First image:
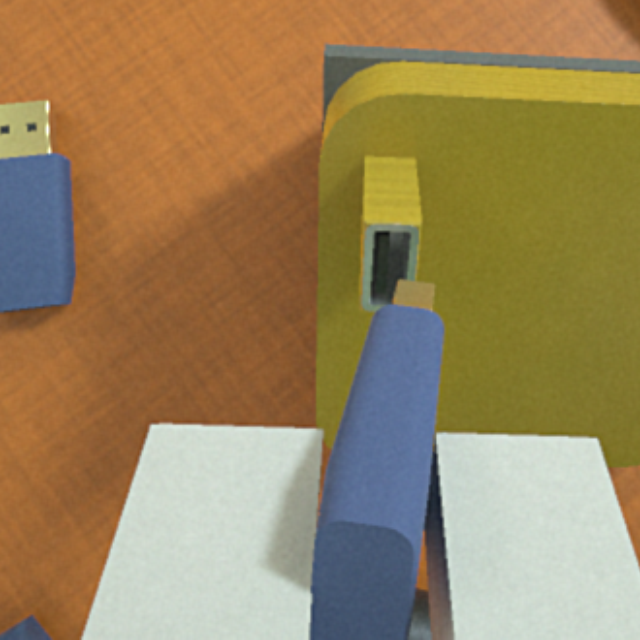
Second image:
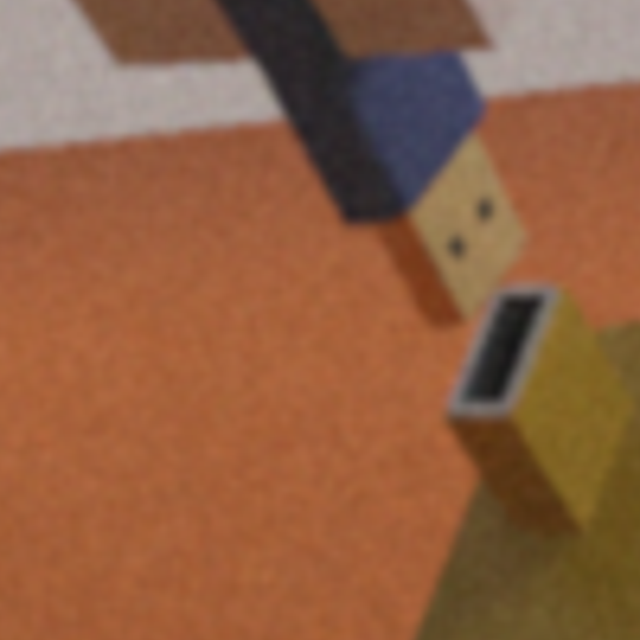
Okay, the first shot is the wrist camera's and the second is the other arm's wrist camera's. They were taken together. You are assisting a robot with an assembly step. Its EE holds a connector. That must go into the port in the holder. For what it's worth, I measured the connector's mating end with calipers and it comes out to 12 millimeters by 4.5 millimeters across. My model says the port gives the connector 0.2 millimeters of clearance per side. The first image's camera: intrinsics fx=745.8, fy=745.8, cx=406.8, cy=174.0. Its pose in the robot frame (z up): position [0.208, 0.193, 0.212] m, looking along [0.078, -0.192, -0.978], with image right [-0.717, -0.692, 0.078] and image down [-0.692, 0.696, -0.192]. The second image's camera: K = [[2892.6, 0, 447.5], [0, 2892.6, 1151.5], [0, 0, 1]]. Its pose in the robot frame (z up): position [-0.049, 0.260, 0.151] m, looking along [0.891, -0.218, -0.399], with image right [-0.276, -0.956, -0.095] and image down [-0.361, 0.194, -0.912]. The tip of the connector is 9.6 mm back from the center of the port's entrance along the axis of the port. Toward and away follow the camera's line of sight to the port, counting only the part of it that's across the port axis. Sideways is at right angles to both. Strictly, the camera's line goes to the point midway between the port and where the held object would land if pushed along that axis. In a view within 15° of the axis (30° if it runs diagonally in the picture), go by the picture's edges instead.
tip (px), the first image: (411, 325)
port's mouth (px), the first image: (389, 269)
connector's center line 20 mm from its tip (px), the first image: (393, 421)
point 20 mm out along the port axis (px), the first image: (393, 381)
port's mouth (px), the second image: (502, 349)
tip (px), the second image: (479, 287)
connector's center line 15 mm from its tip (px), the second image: (401, 137)
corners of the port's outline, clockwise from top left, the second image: (501, 295), (547, 294), (503, 404), (457, 404)
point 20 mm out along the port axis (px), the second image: (408, 194)
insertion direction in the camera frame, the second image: [0.41, 0.43, 0.80]
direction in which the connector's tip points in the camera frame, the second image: [0.44, 0.65, 0.62]
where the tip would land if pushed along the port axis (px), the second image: (523, 359)
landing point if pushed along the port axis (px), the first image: (408, 277)

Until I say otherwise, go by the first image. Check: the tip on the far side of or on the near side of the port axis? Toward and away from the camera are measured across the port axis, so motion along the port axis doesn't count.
far side

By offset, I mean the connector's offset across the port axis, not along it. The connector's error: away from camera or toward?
Away from the camera.

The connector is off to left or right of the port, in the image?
Right

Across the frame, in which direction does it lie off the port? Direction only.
right

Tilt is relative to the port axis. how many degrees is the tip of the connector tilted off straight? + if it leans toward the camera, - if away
-15.0°

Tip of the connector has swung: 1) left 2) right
2

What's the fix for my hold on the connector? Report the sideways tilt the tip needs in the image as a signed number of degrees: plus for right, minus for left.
-7.1°

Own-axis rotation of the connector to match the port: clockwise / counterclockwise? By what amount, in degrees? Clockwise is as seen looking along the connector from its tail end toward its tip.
counterclockwise, 1.3°

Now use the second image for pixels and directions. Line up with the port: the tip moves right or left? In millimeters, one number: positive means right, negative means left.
-1.1

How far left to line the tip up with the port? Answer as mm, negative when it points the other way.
1.1
